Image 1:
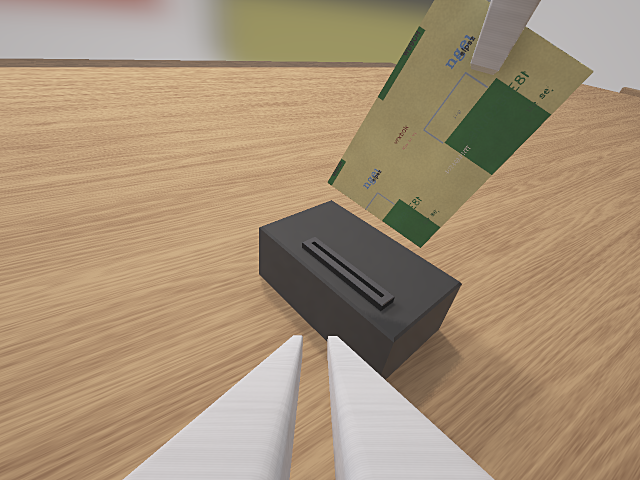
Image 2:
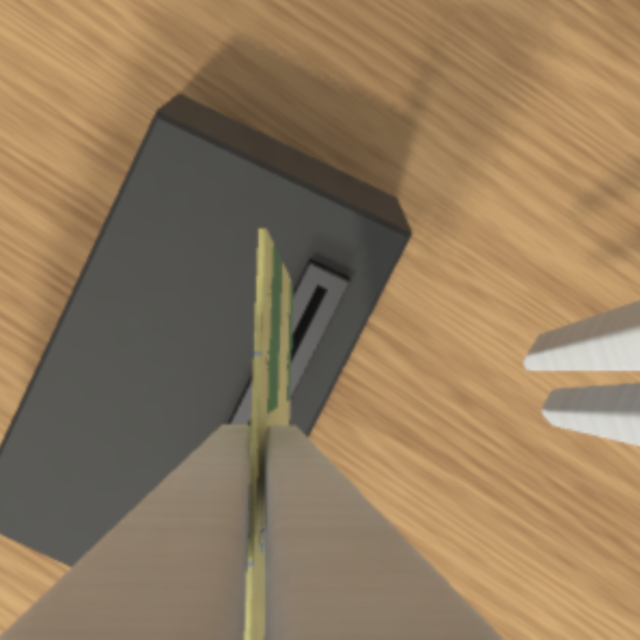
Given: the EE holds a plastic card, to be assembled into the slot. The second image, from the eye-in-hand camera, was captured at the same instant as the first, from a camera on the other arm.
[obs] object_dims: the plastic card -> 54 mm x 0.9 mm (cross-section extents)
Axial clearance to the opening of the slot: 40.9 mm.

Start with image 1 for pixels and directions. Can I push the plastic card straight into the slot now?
No. Swing the plastic card's back end 20 degrees left, pivoting on its leading end. Roll it 25 degrees clockwise, as seen from its back end. Move the plastic card 8.5 mm left and 6.0 mm to the far side. Then slide it straight in.
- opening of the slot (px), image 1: (345, 267)
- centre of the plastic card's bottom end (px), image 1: (373, 214)
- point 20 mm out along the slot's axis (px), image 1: (350, 239)
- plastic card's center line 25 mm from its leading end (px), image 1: (404, 174)
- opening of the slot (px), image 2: (270, 390)
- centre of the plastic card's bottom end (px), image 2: (286, 424)
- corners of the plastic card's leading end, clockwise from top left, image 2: (288, 291), (293, 292), (284, 565), (280, 564)
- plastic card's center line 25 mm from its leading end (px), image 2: (280, 431)
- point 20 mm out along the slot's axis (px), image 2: (267, 425)
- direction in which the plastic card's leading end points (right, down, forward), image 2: [0.06, 0.23, 0.97]
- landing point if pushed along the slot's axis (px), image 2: (290, 352)
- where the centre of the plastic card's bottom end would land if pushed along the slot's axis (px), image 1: (358, 277)

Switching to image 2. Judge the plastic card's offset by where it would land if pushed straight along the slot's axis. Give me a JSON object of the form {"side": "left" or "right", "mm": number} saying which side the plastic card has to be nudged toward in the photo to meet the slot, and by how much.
{"side": "left", "mm": 3.9}

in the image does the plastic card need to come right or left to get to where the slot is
left
